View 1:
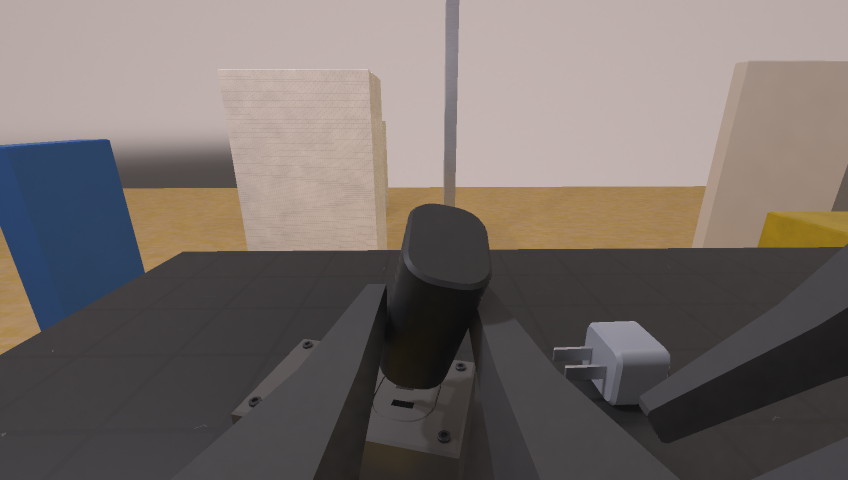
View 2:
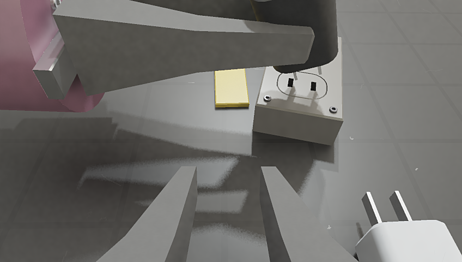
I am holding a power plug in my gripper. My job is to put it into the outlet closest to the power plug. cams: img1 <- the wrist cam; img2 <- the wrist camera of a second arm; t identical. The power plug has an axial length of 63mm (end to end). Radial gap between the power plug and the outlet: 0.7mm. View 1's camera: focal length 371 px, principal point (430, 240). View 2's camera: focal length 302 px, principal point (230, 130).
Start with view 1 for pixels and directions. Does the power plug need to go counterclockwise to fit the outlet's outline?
No

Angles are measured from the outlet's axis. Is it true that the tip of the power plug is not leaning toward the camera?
Yes

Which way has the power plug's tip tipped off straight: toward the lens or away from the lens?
Away from the lens, by 22°.

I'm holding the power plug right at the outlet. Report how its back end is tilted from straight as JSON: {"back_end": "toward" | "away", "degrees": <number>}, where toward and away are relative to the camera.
{"back_end": "toward", "degrees": 22}

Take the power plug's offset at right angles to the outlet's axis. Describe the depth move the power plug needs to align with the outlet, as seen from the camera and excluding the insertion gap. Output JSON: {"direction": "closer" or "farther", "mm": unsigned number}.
{"direction": "closer", "mm": 1.6}

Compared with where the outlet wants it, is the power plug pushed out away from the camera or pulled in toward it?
Pushed out

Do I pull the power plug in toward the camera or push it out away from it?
Pull it in toward the camera, 1.6 mm.

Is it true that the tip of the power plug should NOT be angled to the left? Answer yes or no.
yes
